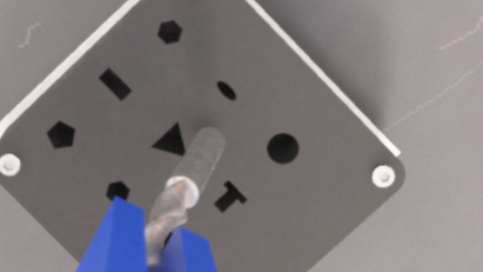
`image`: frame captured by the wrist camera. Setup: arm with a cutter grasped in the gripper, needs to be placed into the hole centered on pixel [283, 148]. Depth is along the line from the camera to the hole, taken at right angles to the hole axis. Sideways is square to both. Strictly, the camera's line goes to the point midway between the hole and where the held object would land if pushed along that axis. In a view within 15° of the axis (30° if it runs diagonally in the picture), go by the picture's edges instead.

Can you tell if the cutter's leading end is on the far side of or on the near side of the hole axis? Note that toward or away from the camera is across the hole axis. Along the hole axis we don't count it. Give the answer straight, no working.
Near side
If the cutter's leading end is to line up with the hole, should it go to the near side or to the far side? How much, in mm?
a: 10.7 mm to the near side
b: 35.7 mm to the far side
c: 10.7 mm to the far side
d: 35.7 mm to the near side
c
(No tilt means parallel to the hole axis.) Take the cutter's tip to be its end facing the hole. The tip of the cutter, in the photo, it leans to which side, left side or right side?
right
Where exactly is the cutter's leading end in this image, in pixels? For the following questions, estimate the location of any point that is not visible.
(210, 140)
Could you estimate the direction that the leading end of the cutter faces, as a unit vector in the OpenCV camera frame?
[0.31, -0.21, 0.93]
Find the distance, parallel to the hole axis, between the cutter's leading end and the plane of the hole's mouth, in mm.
6.3 mm
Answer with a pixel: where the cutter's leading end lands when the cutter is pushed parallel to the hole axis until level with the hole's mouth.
(208, 133)
